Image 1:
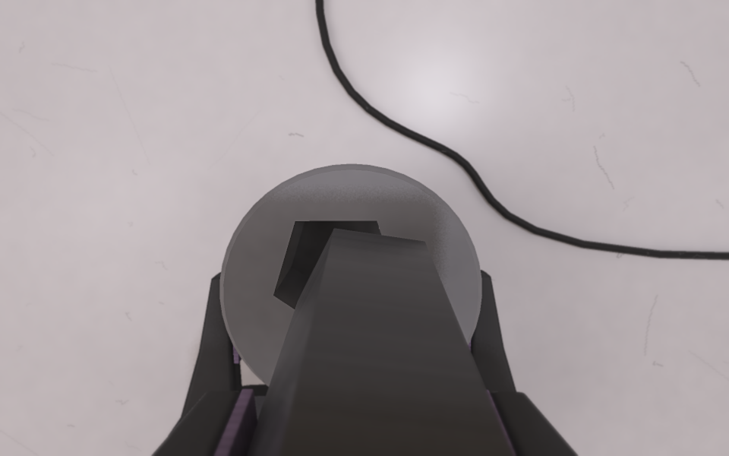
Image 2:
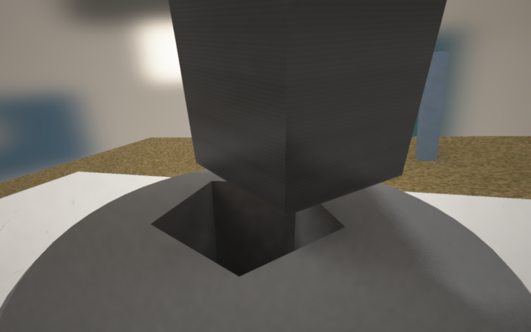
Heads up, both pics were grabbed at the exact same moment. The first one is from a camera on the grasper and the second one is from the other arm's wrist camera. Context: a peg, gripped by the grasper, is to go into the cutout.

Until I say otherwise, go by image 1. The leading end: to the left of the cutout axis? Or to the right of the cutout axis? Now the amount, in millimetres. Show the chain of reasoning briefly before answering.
Leading end at (369, 290), cutout at (336, 274)
Gap along the axis ≈ 12.2 mm
Pushed straight in, it lands at (368, 275)
Its miss has a component of 31.4 px to the right
Scale that way ≈ 3.57 px/mm
Offset = 31.4 / 3.57 = 8.8 mm
Answer: right, 8.8 mm

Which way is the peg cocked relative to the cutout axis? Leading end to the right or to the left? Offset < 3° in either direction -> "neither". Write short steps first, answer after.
Leading end at (369, 290)
30 mm back along its center line: (371, 376)
If it were straight, that would be at (376, 351)
The difference has a component of 3.6 px to the left
At about 5.9 px/mm, that's 3.6 / 5.9 = 0.6 mm
Its back end leans asin(0.6 / 30) = 1° that way, so its leading end points to the right
Answer: neither

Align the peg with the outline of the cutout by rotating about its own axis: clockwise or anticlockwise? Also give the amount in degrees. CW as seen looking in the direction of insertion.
anticlockwise, 9°

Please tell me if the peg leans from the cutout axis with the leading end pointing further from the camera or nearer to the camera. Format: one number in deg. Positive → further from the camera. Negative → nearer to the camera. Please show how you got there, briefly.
If it were straight, the peg would be seen about 20° from end-on
It's seen about 29° from end-on
Its back end leans 29 - 20 = 9° further from the camera, so its leading end points nearer to the camera
Answer: -9

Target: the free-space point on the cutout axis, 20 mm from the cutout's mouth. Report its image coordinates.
(332, 301)

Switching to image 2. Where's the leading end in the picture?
(295, 153)

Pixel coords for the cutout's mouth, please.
(249, 210)

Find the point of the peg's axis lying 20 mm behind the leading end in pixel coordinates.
(298, 36)

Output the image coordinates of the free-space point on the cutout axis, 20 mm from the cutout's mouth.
(247, 111)

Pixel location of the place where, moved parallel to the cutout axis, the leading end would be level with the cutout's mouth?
(292, 211)

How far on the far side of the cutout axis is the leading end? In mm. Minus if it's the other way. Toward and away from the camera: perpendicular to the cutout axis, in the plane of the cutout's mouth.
-0.2
